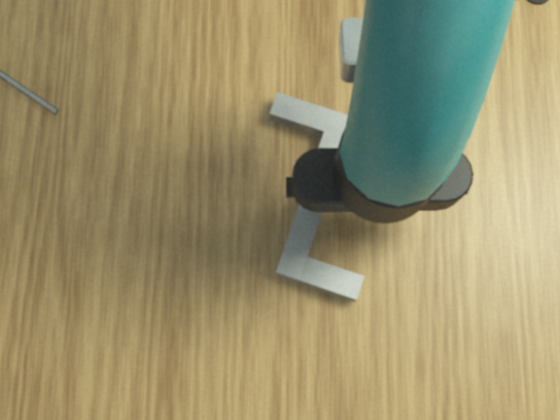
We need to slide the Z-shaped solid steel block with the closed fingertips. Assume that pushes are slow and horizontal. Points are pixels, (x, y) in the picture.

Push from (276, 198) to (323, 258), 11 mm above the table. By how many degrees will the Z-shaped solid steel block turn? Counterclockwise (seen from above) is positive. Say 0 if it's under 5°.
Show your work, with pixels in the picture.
In the picture, it goes mostly down.
The center of mass is at (315, 195).
The push's line passes left of the center of mass.
Pushing down, left of the center of mass, turns it counterclockwise.
Answer: 21
